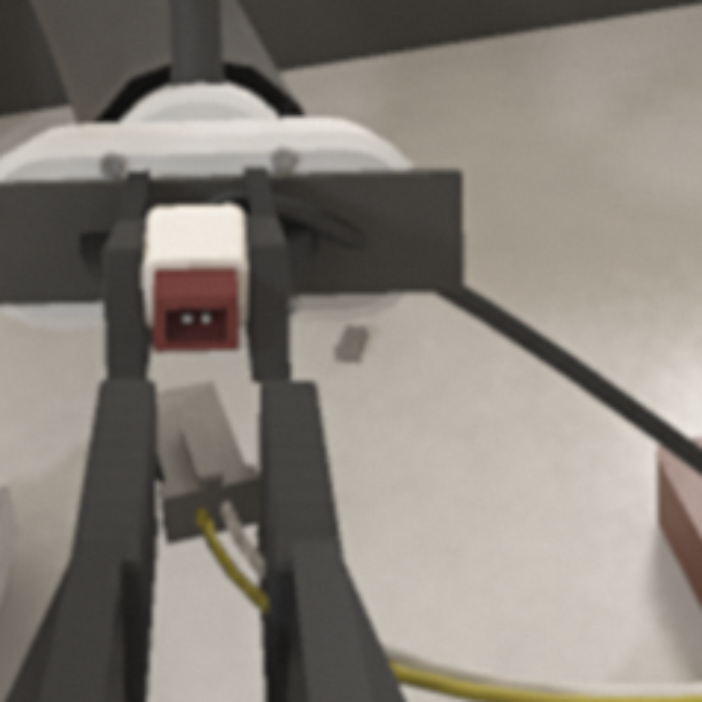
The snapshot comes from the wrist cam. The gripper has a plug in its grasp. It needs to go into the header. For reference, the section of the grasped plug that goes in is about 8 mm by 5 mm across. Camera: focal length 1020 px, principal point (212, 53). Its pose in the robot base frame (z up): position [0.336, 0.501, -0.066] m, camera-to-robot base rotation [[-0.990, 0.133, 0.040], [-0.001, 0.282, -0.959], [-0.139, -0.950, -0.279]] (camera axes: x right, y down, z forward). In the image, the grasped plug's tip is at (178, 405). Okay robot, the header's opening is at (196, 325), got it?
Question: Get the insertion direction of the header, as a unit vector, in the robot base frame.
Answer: [0.01, -1.00, 0.03]
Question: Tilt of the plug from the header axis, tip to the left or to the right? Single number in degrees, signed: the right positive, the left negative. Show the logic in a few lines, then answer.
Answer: Tip at (178, 405)
10 mm back along its center line: (198, 464)
If it were straight, that would be at (177, 467)
The difference has a component of 21.0 px to the right
At about 9.8 px/mm, that's 21.0 / 9.8 = 2.1 mm
Its rear end leans asin(2.1 / 10) = 12° that way, so its tip points to the left
Final answer: -12
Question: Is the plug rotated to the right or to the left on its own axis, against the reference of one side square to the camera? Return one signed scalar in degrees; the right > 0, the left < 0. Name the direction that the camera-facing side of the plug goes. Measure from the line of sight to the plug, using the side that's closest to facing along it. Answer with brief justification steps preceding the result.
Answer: Across its tip, its midline runs from (143, 412) to (213, 398)
Square to the camera, that would run from (144, 417) to (212, 392)
So it's rolled about 11° to the right
Final answer: 11
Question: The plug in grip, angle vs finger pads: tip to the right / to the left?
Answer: Left
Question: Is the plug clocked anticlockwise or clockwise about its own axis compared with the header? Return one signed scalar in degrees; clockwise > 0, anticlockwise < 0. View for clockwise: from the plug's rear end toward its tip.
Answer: -2
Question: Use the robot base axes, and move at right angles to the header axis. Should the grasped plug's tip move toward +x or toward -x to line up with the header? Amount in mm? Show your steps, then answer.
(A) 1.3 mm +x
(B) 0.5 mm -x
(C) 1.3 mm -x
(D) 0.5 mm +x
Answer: Move to the right ≈ 2.0 mm, along [-0.99, -0.02, -0.16]
Move further from the camera ≈ 4.3 mm, along [0.16, -0.02, -0.99]
x: 2.0 × -0.99 + 4.3 × 0.16 = -1.3 mm
Final answer: C
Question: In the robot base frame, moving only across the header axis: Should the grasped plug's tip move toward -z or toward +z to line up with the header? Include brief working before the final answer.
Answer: Move to the right ≈ 2.0 mm, along [-0.99, -0.02, -0.16]
Move further from the camera ≈ 4.3 mm, along [0.16, -0.02, -0.99]
z: 2.0 × -0.16 + 4.3 × -0.99 = -4.6 mm
Final answer: -z
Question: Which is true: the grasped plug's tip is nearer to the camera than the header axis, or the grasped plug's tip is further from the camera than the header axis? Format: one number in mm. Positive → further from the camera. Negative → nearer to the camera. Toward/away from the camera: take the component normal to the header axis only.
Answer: -4.3
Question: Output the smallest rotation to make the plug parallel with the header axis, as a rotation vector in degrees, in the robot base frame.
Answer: [1, 0, -12]
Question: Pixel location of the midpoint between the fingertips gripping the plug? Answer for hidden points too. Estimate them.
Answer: (207, 459)
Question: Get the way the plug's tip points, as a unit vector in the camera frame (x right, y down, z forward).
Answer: [-0.23, -0.28, 0.93]
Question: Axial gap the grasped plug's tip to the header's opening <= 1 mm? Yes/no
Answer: No
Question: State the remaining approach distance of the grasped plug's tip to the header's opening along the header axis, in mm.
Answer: 22.6 mm
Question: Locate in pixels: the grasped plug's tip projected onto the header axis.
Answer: (196, 437)
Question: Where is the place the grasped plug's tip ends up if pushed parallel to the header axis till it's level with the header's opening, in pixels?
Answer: (181, 296)
